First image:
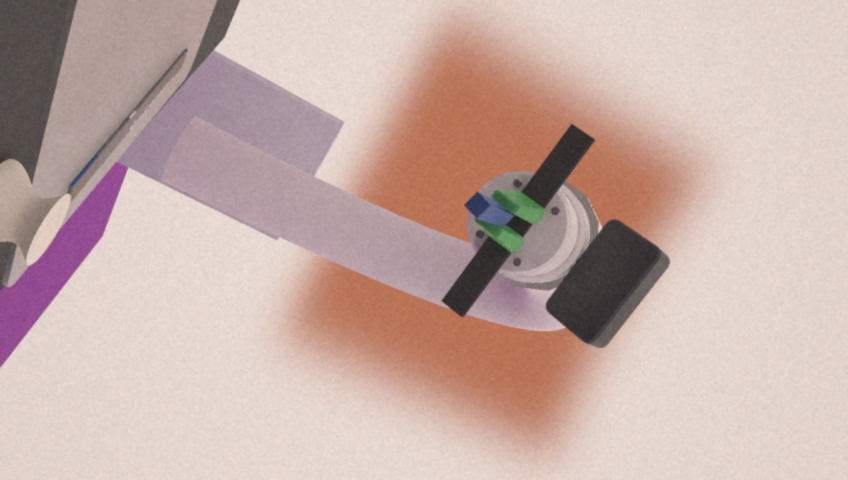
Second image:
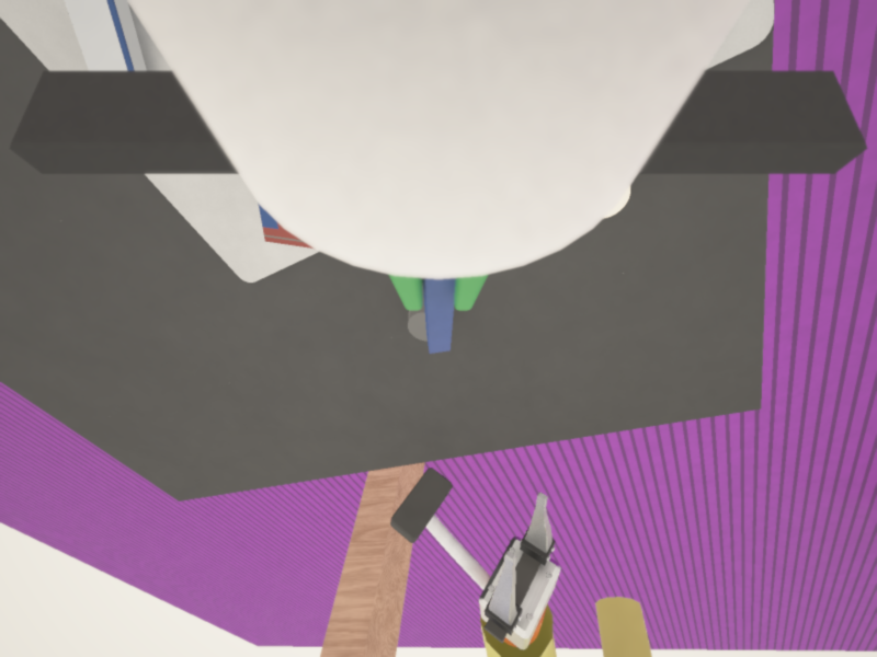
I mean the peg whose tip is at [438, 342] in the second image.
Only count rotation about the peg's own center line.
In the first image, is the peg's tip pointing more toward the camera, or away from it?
toward
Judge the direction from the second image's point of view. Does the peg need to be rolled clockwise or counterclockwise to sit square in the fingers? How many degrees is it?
clockwise, 9°
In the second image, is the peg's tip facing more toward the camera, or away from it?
away
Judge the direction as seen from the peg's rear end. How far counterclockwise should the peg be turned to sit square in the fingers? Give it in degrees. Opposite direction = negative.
-9
